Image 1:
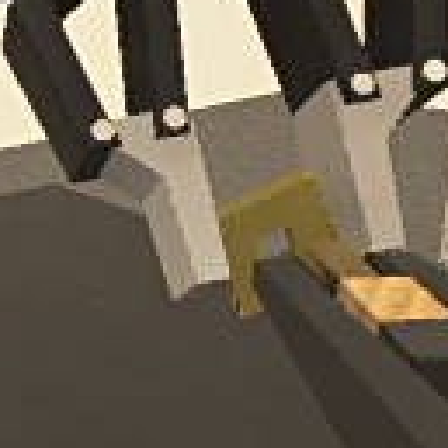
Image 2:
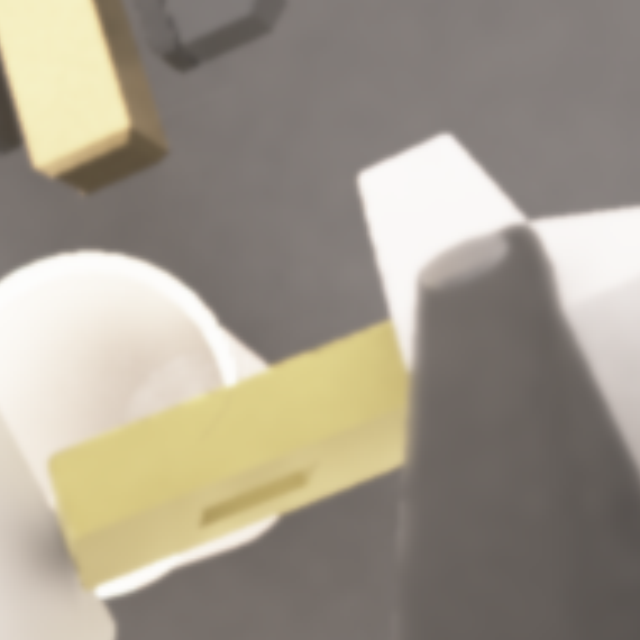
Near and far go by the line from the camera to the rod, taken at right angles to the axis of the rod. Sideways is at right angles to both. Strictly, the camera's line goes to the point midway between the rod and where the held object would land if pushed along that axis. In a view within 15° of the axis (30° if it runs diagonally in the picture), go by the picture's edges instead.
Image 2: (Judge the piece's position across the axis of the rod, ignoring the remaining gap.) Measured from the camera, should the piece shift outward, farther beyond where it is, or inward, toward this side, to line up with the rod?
Inward

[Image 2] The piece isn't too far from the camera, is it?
Yes, it is.

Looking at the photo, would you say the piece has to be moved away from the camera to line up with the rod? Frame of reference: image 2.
No

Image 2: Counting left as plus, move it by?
3 mm

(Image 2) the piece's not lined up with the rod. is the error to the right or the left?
to the right

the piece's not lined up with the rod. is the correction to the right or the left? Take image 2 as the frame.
to the left

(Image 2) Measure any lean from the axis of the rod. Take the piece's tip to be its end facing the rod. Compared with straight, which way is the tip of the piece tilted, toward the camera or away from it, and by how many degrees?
Toward the camera, 4°

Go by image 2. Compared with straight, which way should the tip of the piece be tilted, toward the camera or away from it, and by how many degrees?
Away from the camera, 4°

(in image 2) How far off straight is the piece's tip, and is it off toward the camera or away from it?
4°, toward the camera

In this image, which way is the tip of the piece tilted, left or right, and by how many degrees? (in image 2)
Left, 5 degrees

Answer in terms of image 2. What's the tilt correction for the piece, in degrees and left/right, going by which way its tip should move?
5° right

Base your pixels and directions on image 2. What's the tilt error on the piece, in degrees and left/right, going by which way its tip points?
5° left
